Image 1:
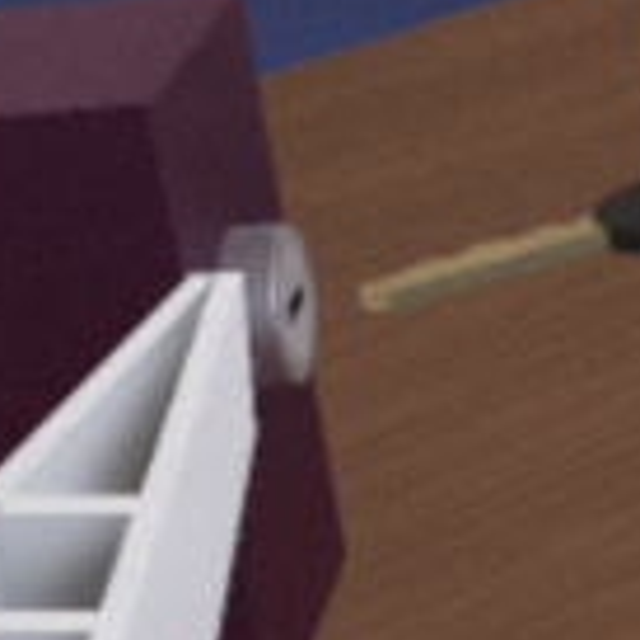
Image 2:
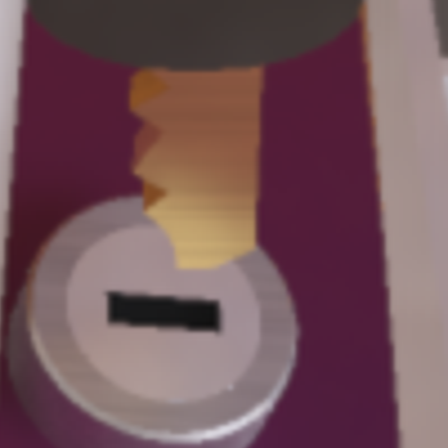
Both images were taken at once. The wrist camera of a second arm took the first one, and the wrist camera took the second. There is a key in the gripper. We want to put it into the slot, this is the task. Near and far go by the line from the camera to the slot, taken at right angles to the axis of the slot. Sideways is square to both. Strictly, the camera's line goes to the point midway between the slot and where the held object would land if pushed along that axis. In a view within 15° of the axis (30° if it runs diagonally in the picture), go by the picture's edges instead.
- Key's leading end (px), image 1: (362, 298)
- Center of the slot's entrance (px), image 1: (295, 303)
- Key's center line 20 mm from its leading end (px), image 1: (524, 251)
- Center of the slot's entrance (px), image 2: (164, 312)
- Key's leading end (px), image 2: (195, 252)
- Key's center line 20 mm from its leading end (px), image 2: (195, 116)
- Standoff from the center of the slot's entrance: 0.008 m
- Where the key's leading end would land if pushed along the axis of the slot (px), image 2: (165, 312)
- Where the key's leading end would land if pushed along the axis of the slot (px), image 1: (295, 303)
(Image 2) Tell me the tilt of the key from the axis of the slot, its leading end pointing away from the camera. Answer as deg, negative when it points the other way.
12
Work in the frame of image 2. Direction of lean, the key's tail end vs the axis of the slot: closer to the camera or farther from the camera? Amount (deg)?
12 degrees closer
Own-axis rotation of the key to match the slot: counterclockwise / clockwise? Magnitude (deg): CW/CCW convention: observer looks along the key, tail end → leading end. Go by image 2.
2 degrees counterclockwise
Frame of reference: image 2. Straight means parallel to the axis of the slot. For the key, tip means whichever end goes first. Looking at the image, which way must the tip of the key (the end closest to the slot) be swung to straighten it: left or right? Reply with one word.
left
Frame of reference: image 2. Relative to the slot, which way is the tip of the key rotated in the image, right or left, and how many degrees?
Right, 10 degrees
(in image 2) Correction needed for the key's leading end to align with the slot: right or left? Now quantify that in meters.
0.000 m
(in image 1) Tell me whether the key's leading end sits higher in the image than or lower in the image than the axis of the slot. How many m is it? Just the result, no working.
0.000 m
